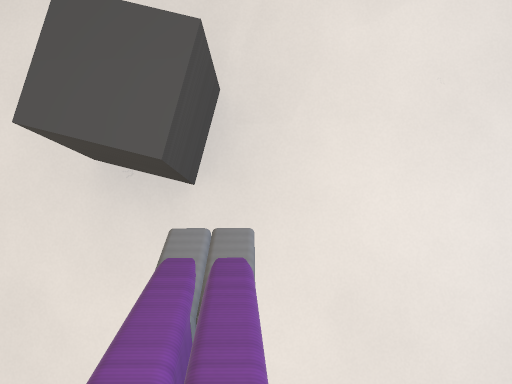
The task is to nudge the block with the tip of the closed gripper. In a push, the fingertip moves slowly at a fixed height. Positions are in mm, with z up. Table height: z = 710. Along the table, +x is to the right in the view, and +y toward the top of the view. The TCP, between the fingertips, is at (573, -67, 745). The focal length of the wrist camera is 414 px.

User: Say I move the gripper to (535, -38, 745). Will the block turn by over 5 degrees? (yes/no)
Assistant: yes
